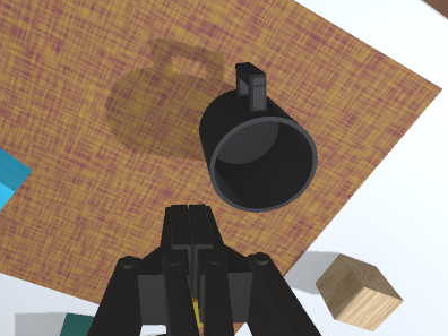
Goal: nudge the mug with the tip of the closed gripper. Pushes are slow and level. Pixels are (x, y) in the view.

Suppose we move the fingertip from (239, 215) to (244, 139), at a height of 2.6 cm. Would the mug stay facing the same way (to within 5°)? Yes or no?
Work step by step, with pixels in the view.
In the view, it goes mostly up.
The center of mass is at (248, 136). Projected to the push's height, it's at (245, 132).
The push's line passes through the center of mass.
Pushing up, through the center of mass, slides it with almost no turn.
Answer: Yes
